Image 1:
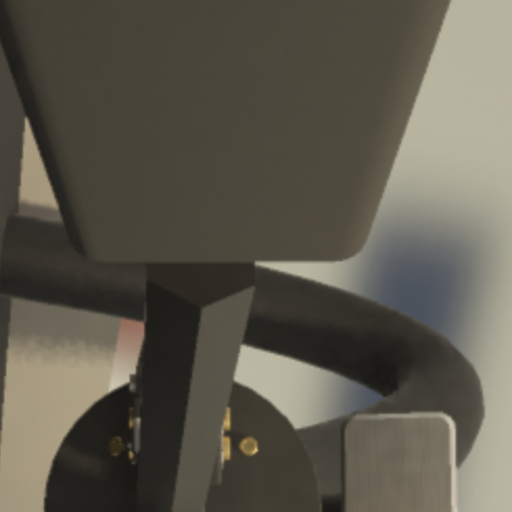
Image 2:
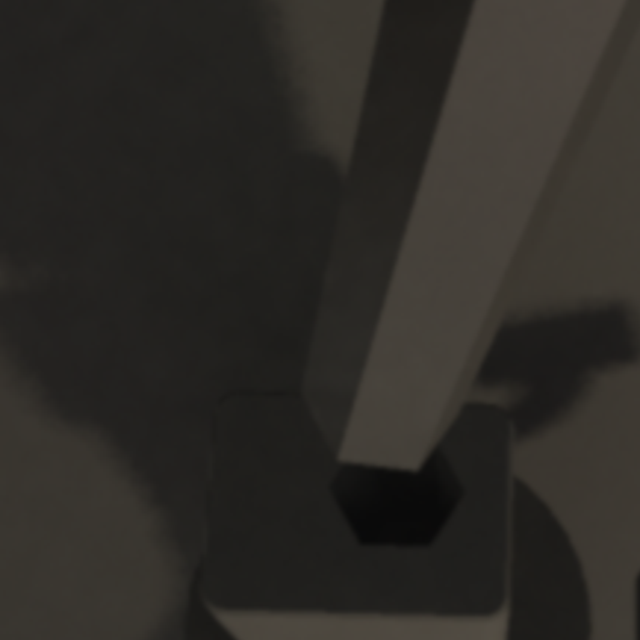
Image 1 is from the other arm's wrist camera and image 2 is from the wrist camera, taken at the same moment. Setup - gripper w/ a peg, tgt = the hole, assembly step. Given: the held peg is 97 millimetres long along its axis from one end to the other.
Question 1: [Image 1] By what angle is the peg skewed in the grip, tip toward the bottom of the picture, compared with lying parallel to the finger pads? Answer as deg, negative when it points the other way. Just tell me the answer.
-19
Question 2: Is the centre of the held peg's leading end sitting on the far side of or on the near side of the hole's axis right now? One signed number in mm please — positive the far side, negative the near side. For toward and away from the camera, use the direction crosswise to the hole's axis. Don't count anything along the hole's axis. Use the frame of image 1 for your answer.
0.0
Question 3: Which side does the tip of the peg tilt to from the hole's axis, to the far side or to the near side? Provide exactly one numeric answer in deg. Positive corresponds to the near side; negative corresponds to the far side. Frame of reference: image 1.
-12
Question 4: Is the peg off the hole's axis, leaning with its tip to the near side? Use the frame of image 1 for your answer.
No
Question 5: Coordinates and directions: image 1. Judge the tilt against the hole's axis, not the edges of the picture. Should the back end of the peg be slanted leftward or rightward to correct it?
It should be slanted rightward.
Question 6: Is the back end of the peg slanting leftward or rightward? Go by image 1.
It slants leftward.
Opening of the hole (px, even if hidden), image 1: (197, 131)
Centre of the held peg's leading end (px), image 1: (201, 257)
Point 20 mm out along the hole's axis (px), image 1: (200, 221)
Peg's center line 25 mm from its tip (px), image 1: (189, 352)
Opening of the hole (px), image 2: (397, 489)
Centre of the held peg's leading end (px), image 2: (380, 404)
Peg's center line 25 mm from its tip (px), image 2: (421, 285)
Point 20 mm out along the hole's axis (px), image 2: (387, 437)
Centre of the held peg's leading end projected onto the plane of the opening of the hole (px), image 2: (397, 489)
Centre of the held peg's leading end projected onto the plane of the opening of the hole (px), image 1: (196, 131)
